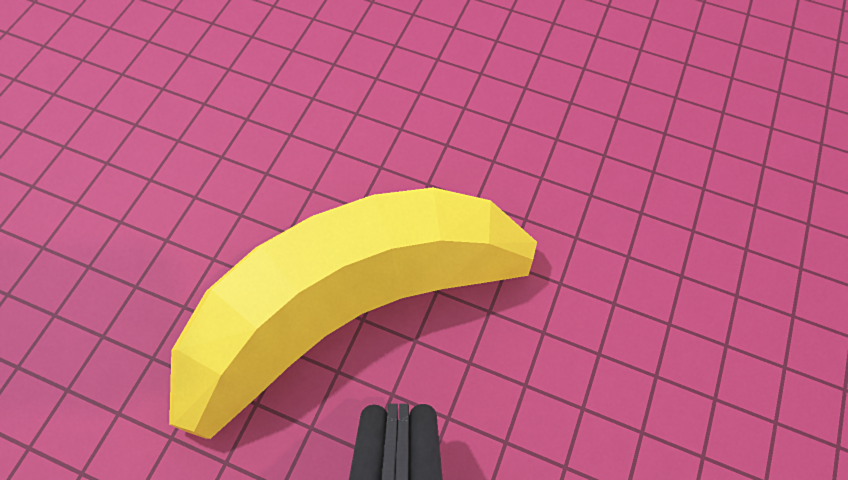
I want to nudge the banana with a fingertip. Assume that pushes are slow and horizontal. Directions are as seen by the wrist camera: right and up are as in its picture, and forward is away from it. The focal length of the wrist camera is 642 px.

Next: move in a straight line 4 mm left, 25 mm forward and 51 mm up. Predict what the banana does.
It slides, and turns counterclockwise by about 30° (seen from above).
